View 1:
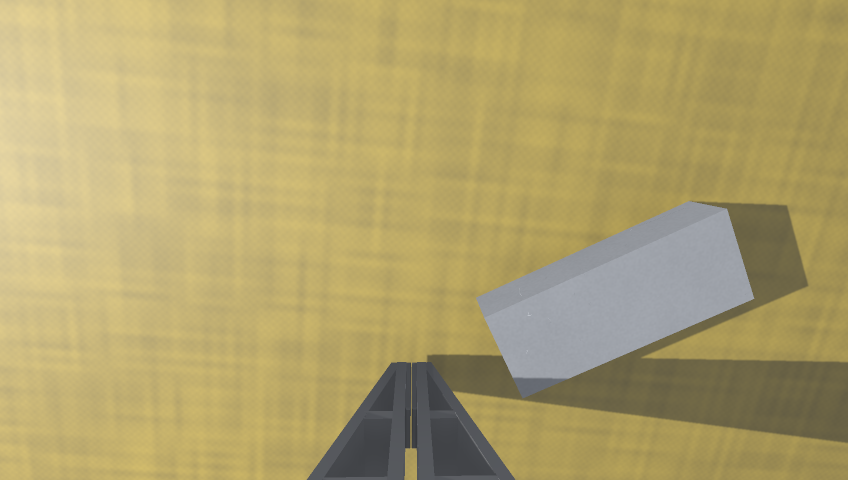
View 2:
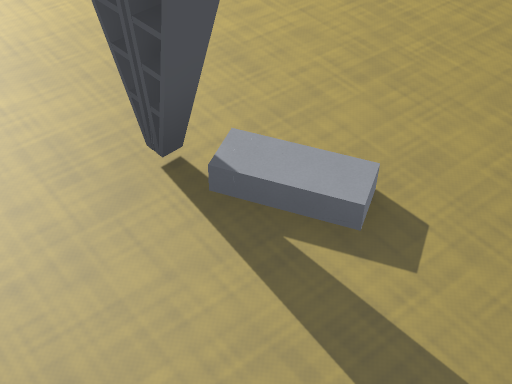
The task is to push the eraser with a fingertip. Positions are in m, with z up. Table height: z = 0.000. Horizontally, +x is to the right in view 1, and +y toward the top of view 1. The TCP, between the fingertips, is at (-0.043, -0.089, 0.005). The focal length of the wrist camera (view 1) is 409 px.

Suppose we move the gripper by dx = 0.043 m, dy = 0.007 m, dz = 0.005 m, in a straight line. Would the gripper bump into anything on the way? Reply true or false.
true
